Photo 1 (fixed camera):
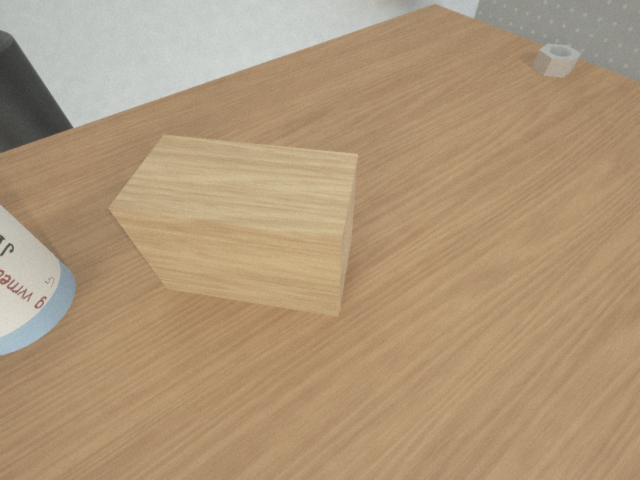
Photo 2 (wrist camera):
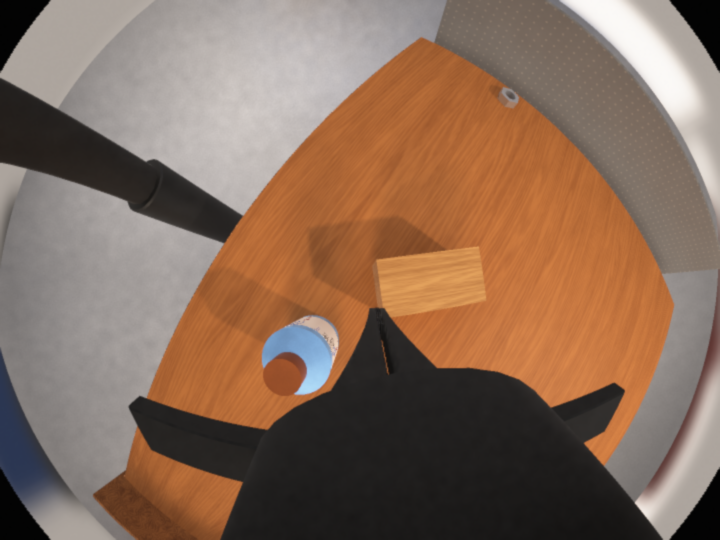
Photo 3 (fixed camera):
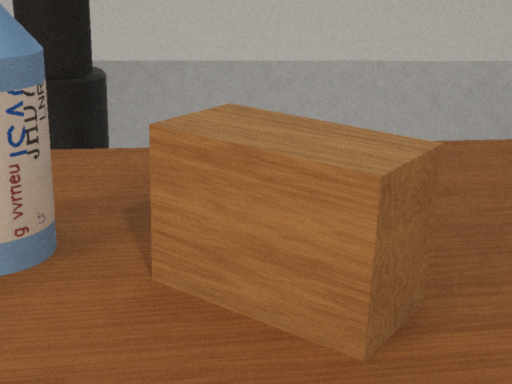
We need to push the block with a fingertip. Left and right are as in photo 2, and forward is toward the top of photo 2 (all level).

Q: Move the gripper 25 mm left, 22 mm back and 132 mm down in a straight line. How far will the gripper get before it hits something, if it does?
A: About 119 mm
